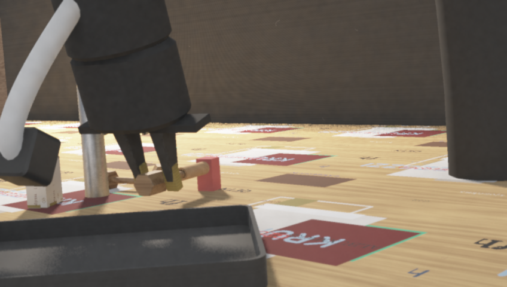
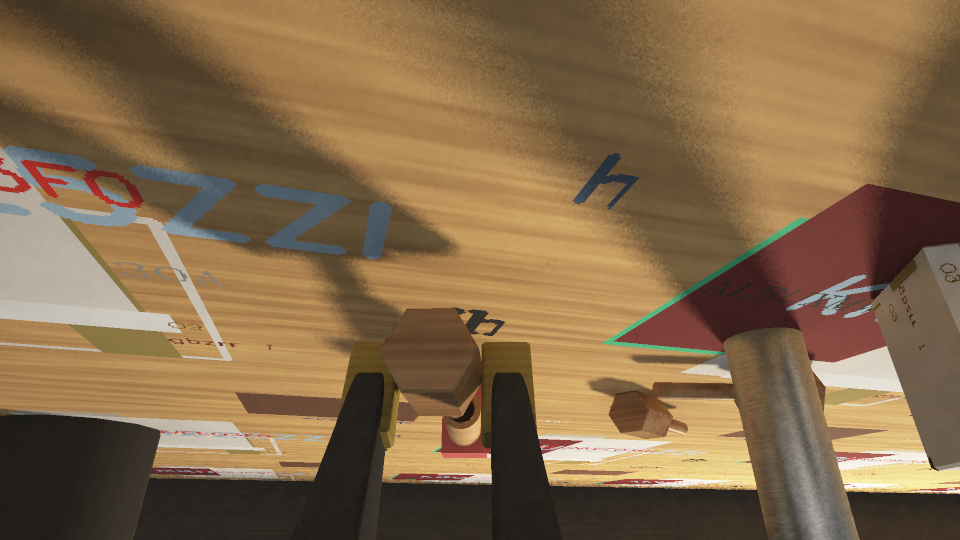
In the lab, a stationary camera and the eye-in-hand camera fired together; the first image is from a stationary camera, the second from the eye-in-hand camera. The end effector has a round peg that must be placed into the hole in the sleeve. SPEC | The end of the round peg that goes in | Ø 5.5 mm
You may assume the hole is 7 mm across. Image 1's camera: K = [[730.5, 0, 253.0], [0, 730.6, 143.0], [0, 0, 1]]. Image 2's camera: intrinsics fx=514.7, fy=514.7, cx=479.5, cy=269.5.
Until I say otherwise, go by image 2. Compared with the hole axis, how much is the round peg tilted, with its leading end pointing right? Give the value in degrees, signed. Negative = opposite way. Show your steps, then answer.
Leading end at (455, 407)
50 mm back along its center line: (429, 351)
If it were straight, that would be at (442, 349)
The difference has a component of 12.9 px left
At about 5.75 px/mm, that's 12.9 / 5.75 = 2.2 mm
Its back end leans asin(2.2 / 50) = 3° that way, so its leading end points right
=> 3

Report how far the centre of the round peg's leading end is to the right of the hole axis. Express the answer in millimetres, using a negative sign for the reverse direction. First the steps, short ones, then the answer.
Leading end at (455, 407), hole at (461, 408)
Gap along the axis ≈ 1.5 mm
Pushed straight in, it lands at (455, 408)
Its miss has a component of 5.6 px left
Scale that way ≈ 3.79 px/mm
Offset = 5.6 / 3.79 = 1.5 mm
=> -1.5

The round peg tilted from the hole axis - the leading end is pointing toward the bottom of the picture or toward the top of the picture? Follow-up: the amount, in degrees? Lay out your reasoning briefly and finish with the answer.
Leading end at (455, 407)
50 mm back along its center line: (429, 351)
If it were straight, that would be at (442, 349)
The difference has a component of 1.9 px toward the bottom of the picture
At about 5.56 px/mm, that's 1.9 / 5.56 = 0.3 mm
Its back end leans asin(0.3 / 50) = 0° that way
=> 0°
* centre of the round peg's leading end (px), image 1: (181, 174)
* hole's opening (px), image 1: (181, 174)
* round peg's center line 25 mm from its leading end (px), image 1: (164, 179)
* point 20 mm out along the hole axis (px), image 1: (166, 178)
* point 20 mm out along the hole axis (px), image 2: (458, 391)
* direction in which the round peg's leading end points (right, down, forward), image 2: [0.04, 0.44, 0.90]
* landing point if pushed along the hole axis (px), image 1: (182, 174)
